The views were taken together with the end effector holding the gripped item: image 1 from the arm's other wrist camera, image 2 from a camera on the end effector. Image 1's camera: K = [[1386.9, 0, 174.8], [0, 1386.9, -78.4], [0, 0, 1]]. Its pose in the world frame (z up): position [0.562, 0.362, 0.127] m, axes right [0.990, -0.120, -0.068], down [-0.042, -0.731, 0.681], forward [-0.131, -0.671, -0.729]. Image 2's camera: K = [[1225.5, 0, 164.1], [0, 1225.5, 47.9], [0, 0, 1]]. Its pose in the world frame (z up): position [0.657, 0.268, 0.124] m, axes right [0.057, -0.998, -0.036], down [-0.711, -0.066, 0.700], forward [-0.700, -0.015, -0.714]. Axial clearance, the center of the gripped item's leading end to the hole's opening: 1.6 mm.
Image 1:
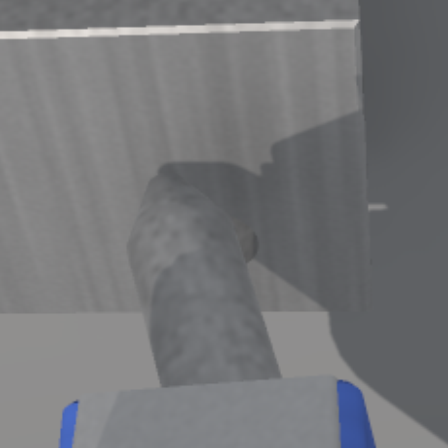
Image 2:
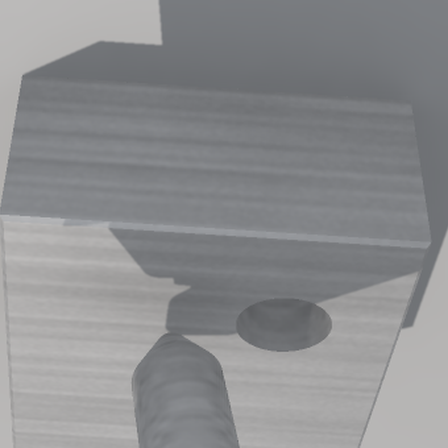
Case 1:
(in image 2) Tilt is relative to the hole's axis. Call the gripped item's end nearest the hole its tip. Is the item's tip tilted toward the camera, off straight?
No.
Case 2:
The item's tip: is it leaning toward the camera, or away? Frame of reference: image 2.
away
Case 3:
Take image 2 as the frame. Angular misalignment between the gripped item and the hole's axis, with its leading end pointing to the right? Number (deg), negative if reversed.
-9
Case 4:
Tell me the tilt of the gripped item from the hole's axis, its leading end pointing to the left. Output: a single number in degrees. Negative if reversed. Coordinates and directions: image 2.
+9
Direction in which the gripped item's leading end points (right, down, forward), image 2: [-0.11, -0.46, 0.88]
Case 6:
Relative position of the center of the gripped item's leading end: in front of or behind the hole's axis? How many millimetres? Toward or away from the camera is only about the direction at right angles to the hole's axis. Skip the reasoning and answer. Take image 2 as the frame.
1.2 mm behind
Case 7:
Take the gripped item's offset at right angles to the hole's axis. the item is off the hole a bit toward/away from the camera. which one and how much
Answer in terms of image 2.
away, 1.2 mm
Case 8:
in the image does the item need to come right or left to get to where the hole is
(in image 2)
right
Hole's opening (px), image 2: x=283, y=325
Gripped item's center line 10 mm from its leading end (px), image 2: x=182, y=410
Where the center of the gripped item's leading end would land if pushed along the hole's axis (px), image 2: x=171, y=330
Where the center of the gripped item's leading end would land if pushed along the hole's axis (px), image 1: x=165, y=167
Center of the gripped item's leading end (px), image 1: x=163, y=181
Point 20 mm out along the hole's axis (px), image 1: x=192, y=444
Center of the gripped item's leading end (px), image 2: x=170, y=343
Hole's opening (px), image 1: x=204, y=242
